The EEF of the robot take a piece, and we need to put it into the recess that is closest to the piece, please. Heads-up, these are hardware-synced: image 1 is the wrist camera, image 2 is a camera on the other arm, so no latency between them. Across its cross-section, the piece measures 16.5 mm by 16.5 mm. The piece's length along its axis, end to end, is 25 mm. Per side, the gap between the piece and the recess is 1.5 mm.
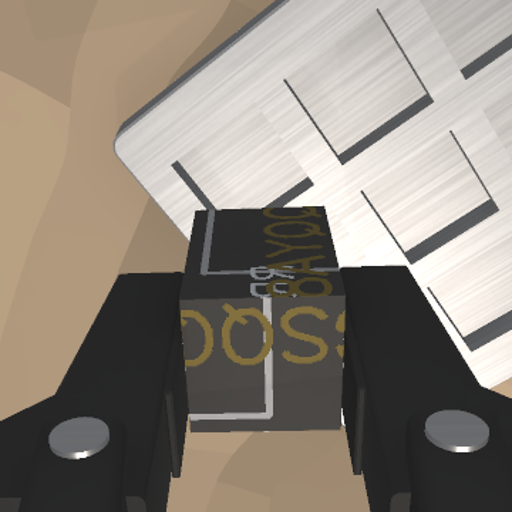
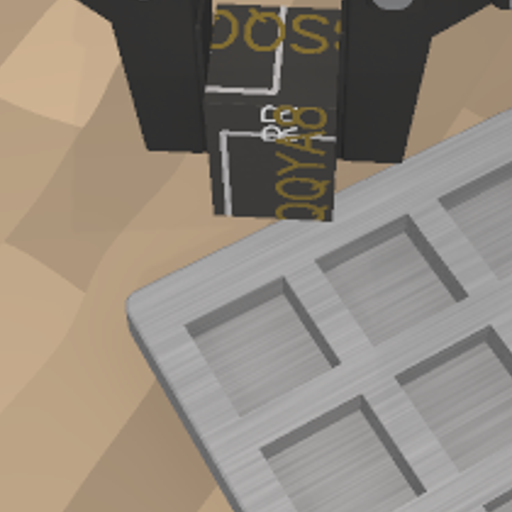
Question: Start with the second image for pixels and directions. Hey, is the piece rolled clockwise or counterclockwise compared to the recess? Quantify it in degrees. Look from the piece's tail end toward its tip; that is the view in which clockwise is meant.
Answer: Clockwise, 34.3°

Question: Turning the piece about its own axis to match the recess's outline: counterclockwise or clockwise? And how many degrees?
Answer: Counterclockwise, 34.3°
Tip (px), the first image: [261, 266]
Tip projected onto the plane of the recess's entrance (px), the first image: [253, 157]
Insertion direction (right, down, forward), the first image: [0.02, -0.51, 0.86]
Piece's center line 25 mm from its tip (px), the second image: [274, 56]
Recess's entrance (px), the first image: [243, 175]
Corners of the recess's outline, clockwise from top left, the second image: [184, 325], [283, 275], [342, 363], [240, 417]
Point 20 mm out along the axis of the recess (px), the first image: [244, 214]
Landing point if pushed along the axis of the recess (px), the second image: [275, 327]
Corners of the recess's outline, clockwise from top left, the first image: [170, 165], [254, 101], [314, 184], [232, 241]

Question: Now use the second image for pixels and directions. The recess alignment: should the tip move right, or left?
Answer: Left

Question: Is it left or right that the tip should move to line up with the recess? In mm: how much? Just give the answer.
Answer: Left, 2.3 mm
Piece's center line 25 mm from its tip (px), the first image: [263, 365]
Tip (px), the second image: [277, 170]

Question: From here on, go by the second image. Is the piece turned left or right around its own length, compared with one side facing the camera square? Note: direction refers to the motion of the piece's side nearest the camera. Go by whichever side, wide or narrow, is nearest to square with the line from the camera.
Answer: Left
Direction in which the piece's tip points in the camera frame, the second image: [0.02, 0.58, 0.81]

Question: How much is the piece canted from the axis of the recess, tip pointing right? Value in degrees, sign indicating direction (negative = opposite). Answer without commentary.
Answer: 1.1

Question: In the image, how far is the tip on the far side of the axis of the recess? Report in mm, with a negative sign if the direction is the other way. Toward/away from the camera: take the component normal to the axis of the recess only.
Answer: 3.1

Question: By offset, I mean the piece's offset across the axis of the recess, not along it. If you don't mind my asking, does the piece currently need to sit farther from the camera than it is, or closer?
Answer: closer

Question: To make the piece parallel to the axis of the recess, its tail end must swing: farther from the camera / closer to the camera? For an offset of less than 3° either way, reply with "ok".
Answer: ok

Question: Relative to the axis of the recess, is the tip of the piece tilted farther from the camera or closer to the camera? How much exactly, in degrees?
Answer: Closer, 1.0°
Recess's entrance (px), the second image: [262, 344]
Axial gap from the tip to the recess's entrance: 47.5 mm

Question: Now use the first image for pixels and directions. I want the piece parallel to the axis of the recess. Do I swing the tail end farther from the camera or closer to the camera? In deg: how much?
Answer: Farther, 1.0°

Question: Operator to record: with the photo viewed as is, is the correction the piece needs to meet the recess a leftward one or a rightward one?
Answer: Leftward

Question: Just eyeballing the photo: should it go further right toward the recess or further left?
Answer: It should go further left.
